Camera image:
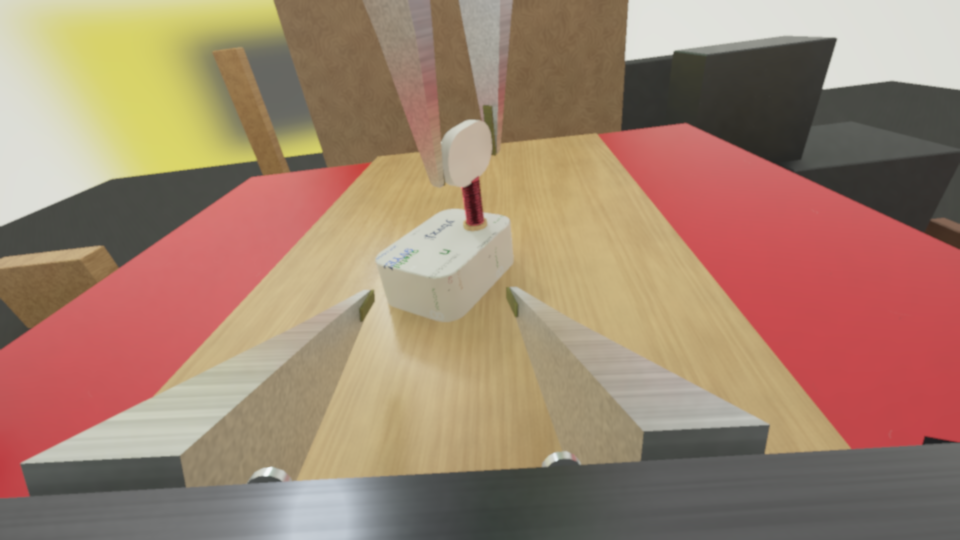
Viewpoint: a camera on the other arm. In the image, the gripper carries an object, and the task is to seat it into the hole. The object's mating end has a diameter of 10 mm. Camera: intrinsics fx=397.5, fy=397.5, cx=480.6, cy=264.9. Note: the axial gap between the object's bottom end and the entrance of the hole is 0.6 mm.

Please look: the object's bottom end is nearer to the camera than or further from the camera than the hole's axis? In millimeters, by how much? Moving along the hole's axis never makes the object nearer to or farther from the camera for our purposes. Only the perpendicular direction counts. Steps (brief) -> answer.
Bottom at [475, 221], hole at [474, 221]
Gap along the axis ≈ 0.6 mm
Pushed straight in, it lands at [475, 222]
Its miss has a component of 1.1 px nearer to the camera
Scale that way ≈ 0.78 px/mm
Offset = 1.1 / 0.78 = 1.4 mm
Final answer: 1.4 mm nearer
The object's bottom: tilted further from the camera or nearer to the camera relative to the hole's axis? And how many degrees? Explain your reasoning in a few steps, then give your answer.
If it were straight, the object would be seen about 65° from end-on
It's seen about 60° from end-on
Its back end leans 65 - 60 = 5° nearer to the camera, so its bottom points further from the camera
Final answer: 5° further
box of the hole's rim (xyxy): [465, 217, 484, 225]
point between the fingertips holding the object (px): [467, 168]
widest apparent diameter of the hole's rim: 20 px
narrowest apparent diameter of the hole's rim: 8 px
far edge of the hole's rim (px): [474, 217]
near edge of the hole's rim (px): [475, 225]
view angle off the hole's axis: 65°
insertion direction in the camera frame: [0.12, 0.85, 0.52]
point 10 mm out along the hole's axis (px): [472, 204]
